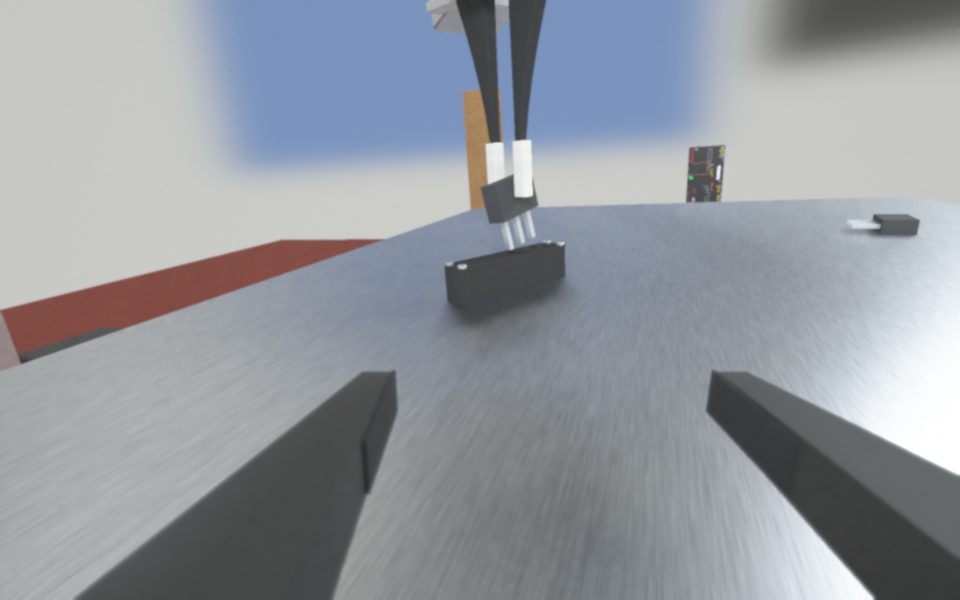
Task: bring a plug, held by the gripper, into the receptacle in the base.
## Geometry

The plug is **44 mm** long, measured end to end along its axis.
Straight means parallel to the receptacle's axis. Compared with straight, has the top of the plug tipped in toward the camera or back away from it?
It has tipped 5 degrees in toward the camera.

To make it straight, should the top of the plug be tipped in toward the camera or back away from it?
It should be tipped 5 degrees back away from the camera.

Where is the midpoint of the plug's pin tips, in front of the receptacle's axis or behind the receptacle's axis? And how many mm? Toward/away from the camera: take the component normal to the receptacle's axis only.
Unclear from this view: somewhere between 16.0 mm in front and 1.0 mm in front. A closer look or another angle would help.

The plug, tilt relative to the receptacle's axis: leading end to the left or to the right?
right

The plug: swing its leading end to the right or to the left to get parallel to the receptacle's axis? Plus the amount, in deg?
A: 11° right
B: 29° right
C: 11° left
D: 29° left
C

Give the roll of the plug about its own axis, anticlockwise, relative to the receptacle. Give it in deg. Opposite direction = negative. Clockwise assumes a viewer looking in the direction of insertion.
8

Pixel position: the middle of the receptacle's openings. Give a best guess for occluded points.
(532, 247)

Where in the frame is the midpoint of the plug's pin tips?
(521, 243)

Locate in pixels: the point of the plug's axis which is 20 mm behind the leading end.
(514, 214)

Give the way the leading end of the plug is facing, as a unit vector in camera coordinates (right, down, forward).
[0.25, 0.91, 0.34]

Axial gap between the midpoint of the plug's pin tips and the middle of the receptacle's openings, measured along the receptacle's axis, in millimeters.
5.1 mm

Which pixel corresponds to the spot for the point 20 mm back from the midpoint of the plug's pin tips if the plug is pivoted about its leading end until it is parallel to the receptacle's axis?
(520, 213)

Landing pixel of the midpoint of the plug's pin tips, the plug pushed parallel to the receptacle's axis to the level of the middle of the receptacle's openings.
(521, 250)
